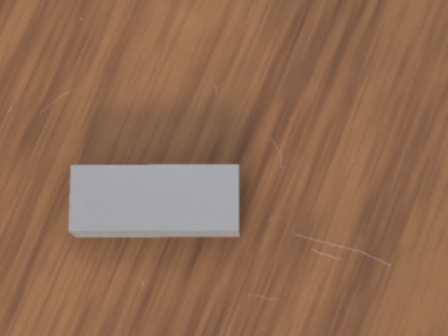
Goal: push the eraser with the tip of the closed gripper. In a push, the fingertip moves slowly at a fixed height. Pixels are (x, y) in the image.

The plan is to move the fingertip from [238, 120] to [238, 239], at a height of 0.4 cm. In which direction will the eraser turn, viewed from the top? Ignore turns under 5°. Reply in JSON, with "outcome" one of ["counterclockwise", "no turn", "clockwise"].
{"outcome": "clockwise"}
